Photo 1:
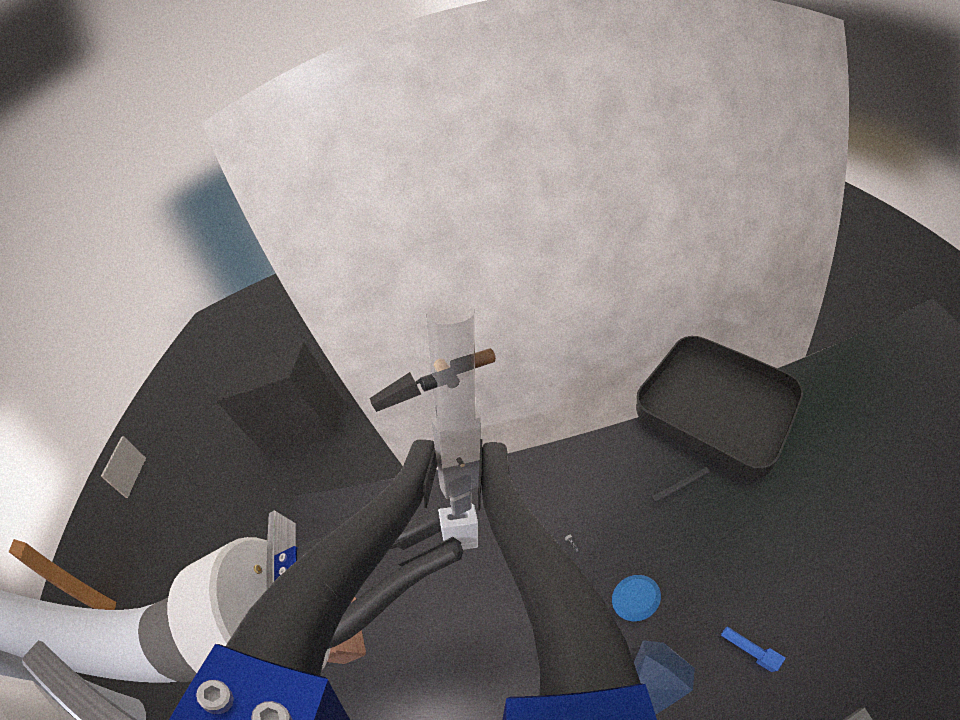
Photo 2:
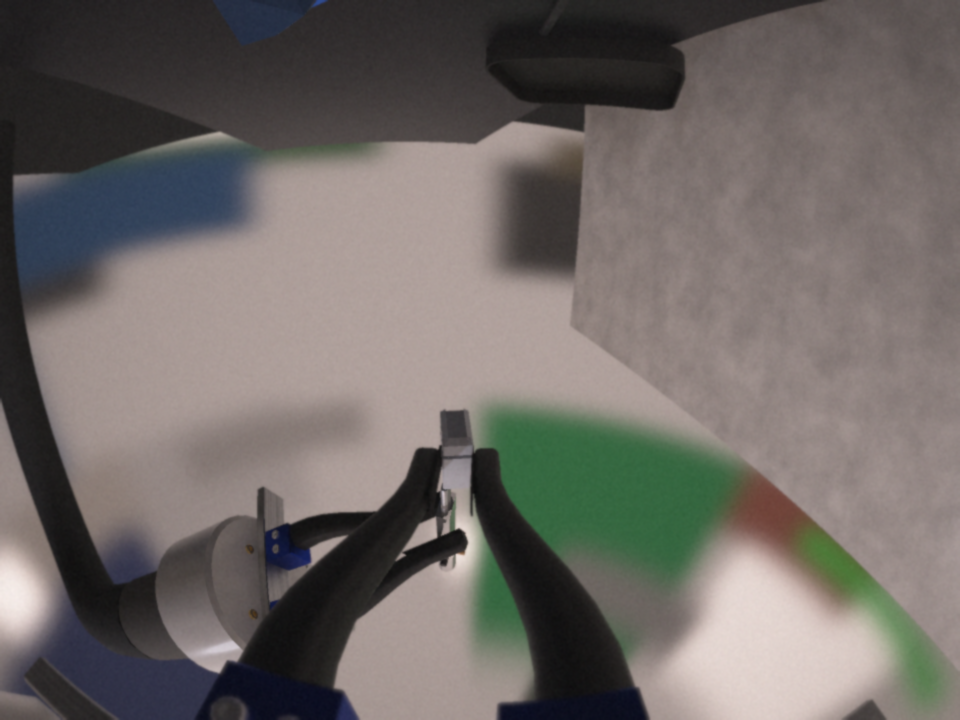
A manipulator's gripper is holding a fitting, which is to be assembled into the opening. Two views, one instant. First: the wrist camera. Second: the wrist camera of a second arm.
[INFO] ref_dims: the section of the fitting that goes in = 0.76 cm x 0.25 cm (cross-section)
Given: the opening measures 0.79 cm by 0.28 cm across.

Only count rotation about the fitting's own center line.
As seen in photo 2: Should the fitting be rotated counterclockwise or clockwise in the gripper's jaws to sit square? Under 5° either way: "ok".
Counterclockwise
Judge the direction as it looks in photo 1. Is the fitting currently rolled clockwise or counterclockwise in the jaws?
Counterclockwise
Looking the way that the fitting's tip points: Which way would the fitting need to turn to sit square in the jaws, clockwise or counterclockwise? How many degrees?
Clockwise, 29.8°
